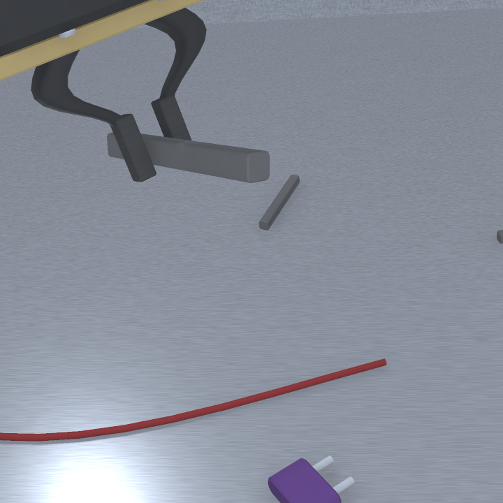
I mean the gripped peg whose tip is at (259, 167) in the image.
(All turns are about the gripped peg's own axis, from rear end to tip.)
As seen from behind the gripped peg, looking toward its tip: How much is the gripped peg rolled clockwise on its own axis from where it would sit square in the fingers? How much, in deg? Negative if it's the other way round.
-18
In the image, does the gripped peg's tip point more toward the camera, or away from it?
Toward
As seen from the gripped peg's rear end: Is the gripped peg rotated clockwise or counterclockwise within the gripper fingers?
Counterclockwise
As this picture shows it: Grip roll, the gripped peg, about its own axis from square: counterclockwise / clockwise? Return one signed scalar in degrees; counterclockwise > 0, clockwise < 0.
-18
